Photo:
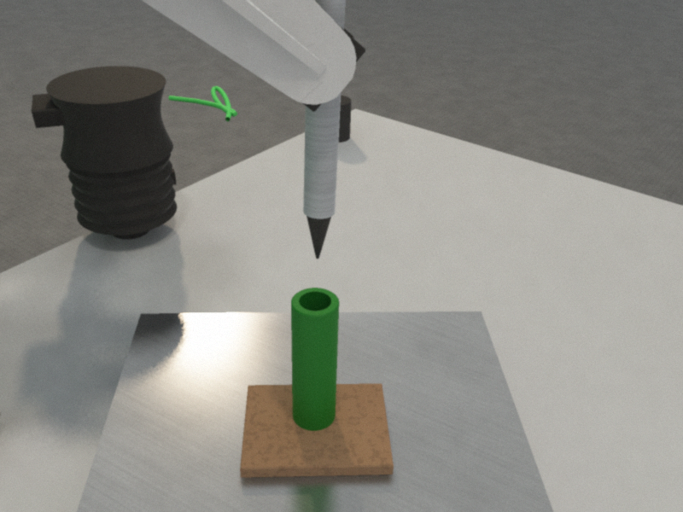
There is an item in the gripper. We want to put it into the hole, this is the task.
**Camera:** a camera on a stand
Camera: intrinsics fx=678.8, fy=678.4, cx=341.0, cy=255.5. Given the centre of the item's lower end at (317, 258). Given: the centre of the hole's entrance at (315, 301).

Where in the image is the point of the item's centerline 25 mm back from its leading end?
(319, 189)

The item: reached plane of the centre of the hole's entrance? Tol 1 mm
no

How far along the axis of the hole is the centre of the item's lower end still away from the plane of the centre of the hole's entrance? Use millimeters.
11 mm

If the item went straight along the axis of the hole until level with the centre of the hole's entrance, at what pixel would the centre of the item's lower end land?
(317, 285)

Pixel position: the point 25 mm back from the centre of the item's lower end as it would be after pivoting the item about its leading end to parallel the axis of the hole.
(318, 191)

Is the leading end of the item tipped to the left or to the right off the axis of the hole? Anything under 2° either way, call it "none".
none

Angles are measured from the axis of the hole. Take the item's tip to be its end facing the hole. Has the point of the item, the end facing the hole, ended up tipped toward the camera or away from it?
Toward the camera

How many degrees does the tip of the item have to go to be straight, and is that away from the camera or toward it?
2.2°, away from the camera

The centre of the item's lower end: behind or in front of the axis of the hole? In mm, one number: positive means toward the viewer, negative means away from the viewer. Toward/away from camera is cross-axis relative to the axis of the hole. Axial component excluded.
-9

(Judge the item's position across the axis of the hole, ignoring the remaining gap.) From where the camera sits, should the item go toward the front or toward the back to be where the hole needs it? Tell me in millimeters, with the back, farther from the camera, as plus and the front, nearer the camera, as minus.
-9 mm
